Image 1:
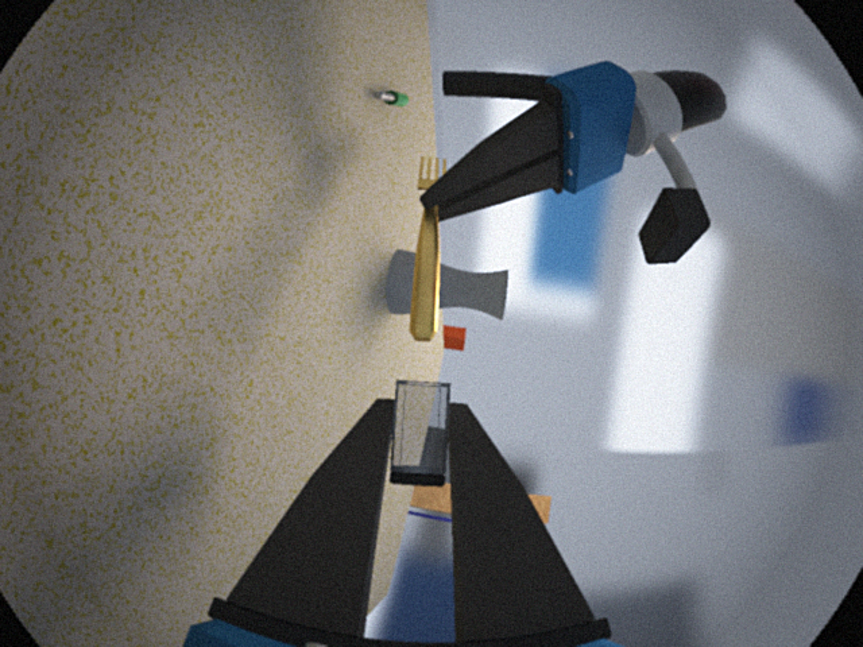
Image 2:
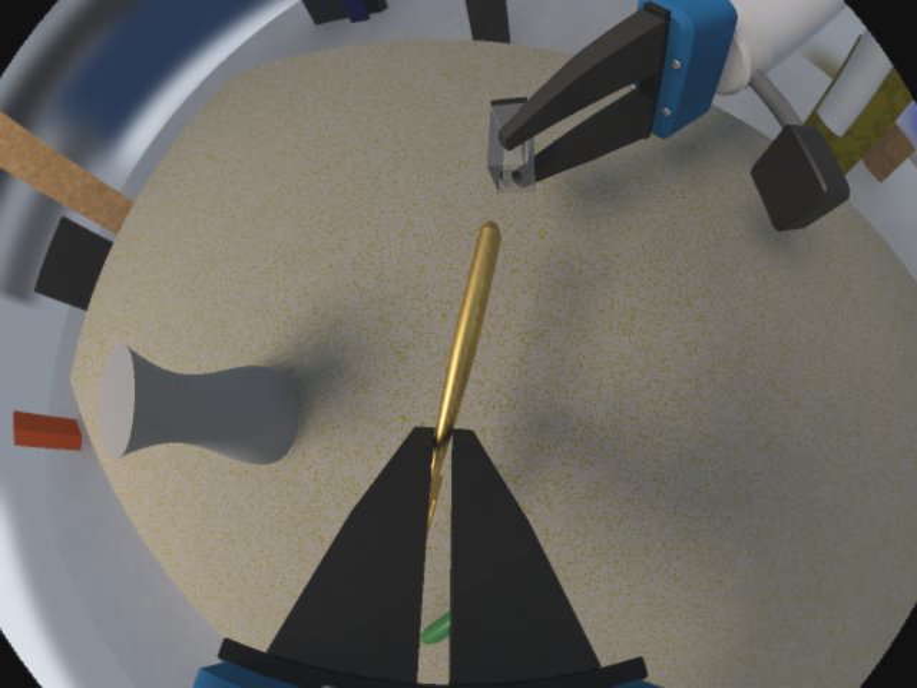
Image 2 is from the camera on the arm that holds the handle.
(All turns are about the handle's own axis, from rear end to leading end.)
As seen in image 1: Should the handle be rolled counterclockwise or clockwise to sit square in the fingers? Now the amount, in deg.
24 deg counterclockwise
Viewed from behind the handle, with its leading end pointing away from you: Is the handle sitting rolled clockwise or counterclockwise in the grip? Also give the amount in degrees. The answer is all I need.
24 deg counterclockwise
